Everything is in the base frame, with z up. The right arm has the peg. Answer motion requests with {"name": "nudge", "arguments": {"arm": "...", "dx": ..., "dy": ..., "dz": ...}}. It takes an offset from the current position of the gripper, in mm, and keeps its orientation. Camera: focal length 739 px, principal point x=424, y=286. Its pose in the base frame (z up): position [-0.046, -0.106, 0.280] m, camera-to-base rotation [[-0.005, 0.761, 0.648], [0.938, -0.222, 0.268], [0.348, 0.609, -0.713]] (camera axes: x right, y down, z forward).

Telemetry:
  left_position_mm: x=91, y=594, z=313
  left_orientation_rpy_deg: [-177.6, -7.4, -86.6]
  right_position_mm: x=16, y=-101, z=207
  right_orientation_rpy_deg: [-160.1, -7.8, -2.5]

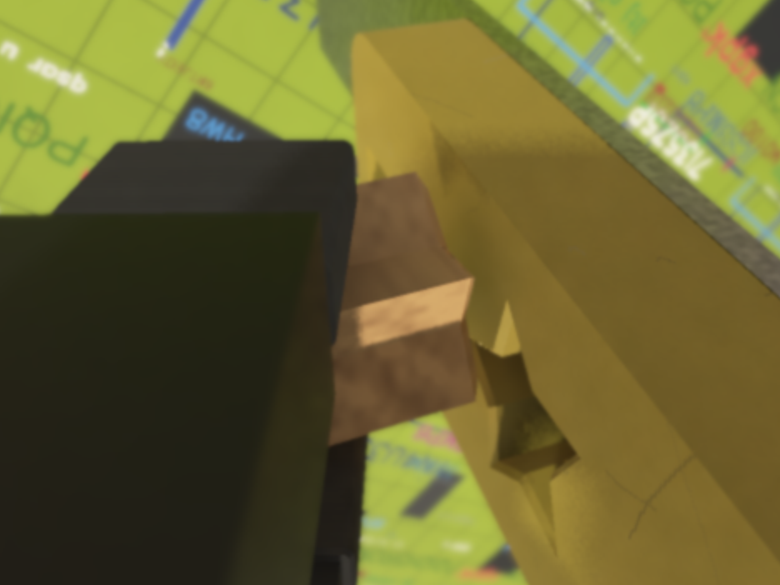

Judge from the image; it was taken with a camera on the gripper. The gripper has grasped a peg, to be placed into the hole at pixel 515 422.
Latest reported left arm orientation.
[-177.6, -7.4, -86.6]

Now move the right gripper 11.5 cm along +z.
{"name": "nudge", "arguments": {"arm": "right", "dx": 0, "dy": 0, "dz": 115}}
